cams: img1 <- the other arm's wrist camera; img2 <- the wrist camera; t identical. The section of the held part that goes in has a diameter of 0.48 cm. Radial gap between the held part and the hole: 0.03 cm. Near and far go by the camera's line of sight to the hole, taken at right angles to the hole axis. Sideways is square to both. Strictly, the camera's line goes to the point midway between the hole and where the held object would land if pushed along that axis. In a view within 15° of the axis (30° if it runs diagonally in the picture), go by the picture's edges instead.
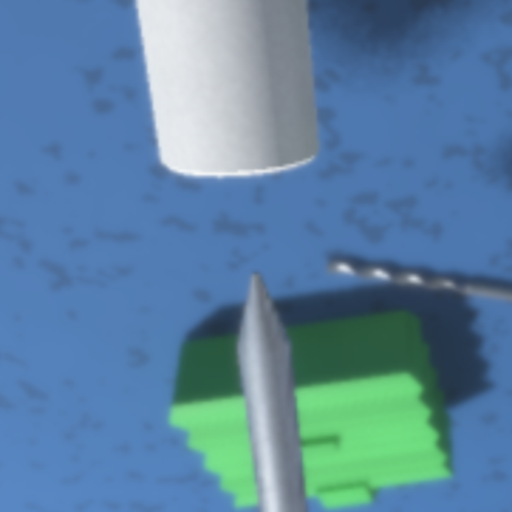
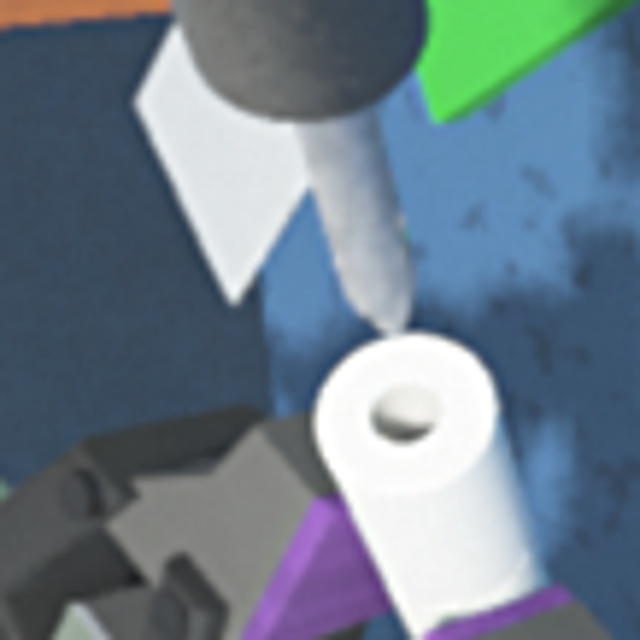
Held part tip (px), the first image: (255, 273)
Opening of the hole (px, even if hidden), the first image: (242, 157)
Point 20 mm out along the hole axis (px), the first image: (268, 370)
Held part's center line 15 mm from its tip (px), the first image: (272, 417)
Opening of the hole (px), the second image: (405, 410)
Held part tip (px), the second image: (396, 335)
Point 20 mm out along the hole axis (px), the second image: (353, 272)
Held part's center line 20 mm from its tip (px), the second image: (350, 172)
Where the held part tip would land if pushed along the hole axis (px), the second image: (421, 405)
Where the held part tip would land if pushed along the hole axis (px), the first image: (241, 154)
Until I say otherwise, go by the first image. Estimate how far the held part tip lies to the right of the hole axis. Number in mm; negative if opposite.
0
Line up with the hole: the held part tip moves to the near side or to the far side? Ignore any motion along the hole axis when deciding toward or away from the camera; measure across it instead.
Near side
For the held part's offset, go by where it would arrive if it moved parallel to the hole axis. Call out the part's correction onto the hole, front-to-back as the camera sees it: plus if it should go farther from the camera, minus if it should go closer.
-1 mm
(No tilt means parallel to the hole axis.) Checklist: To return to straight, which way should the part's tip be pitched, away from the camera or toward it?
The tip should be pitched 2° away from the camera.
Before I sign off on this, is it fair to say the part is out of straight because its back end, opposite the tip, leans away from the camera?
Yes
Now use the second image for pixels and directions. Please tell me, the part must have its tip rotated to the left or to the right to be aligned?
To the right.
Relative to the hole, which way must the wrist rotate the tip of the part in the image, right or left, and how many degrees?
Right, 2 degrees
